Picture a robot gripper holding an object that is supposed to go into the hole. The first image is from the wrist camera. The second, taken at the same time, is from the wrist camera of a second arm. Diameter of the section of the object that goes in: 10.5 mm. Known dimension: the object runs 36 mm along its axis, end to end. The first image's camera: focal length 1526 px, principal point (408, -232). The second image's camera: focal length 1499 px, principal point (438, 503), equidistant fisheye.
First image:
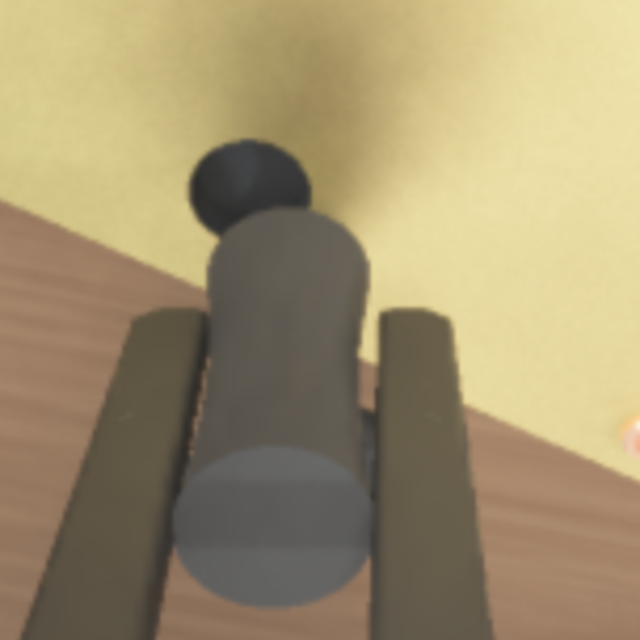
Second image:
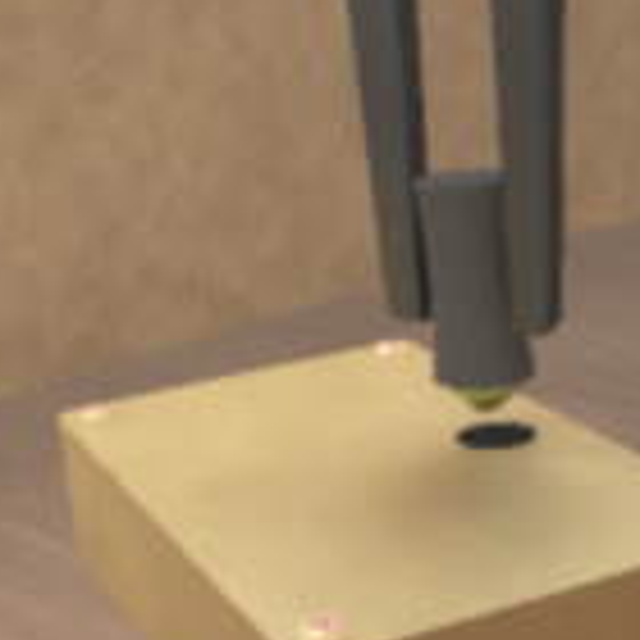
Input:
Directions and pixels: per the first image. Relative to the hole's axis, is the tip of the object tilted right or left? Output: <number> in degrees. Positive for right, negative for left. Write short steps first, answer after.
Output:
Tip at (290, 244)
30 mm back along its center line: (277, 473)
If it were straight, that would be at (263, 471)
The difference has a component of 13.9 px right
At about 12.42 px/mm, that's 13.9 / 12.42 = 1.1 mm
Its tail end leans asin(1.1 / 30) = 2° that way, so its tip points left
Final answer: -2
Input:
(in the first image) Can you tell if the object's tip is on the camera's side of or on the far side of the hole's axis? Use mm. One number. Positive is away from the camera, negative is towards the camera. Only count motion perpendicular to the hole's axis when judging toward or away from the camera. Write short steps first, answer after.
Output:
The first image: tip at (290, 244), hole at (249, 193)
The second image: tip at (487, 407), hole at (496, 435)
Let g be the gap along the axis, d the offset away from the first image's camera, and s the offset to the right in the first image
s ≈ 4.8 mm
In the first image it looks 4.2 mm out along the axis: 0.56 g + 0.83 d - 0.02 s = 4.2
In the second image it looks 4.3 mm out along the axis: 0.94 g + 0.26 d + 0.23 s = 4.3
Solving: g = 2.4 mm, d = 3.5 mm
Final answer: 3.5
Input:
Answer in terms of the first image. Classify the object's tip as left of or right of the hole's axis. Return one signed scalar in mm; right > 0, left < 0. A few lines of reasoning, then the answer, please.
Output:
Tip at (290, 244), hole at (249, 193)
Gap along the axis ≈ 2.4 mm
Pushed straight in, it lands at (292, 230)
Its miss has a component of 47.8 px right
Scale that way ≈ 9.99 px/mm
Offset = 47.8 / 9.99 = 4.8 mm
Final answer: 4.8
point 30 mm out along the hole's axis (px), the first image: (213, 407)
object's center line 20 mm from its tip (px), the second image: (476, 280)
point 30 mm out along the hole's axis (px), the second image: (485, 239)
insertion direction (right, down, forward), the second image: [0.06, 0.92, 0.38]
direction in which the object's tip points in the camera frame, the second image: [0.09, 0.93, 0.36]
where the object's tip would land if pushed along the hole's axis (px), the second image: (487, 422)
